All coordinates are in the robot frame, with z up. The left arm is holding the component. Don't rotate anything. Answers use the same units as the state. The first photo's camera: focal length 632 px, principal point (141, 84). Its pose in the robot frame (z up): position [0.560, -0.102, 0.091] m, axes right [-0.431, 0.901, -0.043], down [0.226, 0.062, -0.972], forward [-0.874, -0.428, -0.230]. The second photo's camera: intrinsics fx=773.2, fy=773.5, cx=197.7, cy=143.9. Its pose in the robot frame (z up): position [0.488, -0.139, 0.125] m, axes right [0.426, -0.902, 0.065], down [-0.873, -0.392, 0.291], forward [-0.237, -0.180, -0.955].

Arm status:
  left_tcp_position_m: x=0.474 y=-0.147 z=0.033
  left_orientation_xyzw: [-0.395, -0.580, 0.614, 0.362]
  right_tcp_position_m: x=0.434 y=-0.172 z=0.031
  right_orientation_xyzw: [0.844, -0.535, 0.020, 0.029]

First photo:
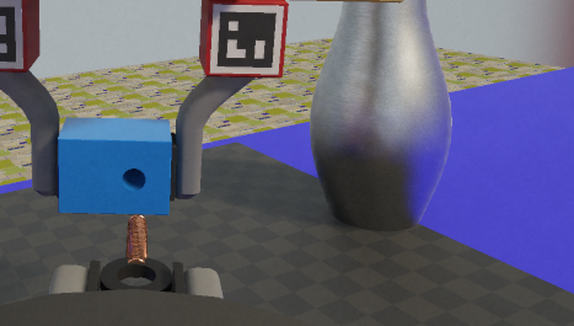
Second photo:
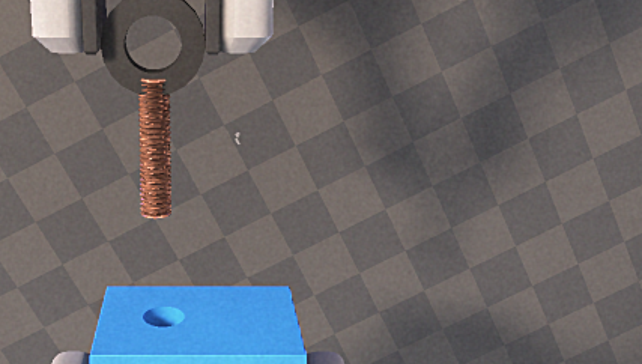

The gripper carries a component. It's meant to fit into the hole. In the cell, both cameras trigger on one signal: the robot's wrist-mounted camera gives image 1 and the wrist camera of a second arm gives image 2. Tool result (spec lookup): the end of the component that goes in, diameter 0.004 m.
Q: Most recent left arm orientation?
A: [-0.395, -0.580, 0.614, 0.362]
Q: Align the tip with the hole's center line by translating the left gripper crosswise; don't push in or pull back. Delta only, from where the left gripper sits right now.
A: x=0.000 y=-0.001 z=0.004
